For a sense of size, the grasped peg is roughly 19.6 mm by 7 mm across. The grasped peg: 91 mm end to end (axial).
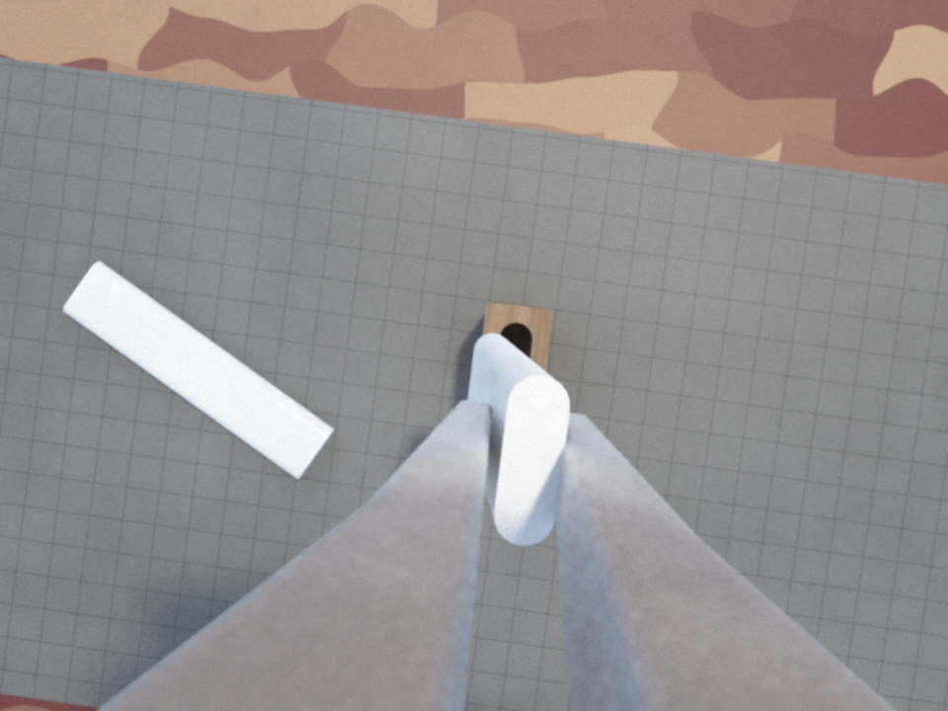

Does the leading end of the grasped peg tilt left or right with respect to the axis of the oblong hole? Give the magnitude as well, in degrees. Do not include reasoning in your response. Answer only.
Left, 4°
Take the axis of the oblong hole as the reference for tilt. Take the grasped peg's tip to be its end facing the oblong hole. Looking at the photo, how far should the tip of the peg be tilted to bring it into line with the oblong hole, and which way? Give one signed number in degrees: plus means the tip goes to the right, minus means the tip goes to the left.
4°
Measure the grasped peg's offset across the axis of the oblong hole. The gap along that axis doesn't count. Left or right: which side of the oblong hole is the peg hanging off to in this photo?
left
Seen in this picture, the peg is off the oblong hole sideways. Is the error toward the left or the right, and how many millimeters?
Toward the left, 5.9 mm
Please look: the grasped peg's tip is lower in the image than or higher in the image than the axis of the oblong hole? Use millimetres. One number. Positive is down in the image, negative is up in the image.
1.4
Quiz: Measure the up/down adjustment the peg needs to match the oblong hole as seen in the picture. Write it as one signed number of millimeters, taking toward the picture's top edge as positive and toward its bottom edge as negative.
+1.4 mm
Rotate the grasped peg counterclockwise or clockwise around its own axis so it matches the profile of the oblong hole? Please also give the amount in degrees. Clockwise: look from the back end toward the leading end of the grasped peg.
Counterclockwise, 1°
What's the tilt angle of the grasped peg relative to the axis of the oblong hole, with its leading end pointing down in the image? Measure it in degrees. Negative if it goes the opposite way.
-3
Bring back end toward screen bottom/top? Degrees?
Toward screen top, 3°
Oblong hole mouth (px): [513, 362]
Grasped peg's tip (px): [487, 383]
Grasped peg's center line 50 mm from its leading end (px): [506, 416]
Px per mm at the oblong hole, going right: 3.8
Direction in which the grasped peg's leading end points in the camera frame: [-0.04, -0.07, 1.00]
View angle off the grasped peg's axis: 6°
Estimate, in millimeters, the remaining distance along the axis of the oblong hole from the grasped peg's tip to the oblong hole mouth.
Can't tell exactly when looking along the axis: about 62 to 92 mm. A look from the side would settle it.
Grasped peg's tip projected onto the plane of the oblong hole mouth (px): [490, 368]
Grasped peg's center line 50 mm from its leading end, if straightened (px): [484, 401]
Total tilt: 5°
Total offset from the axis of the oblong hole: 6.0 mm
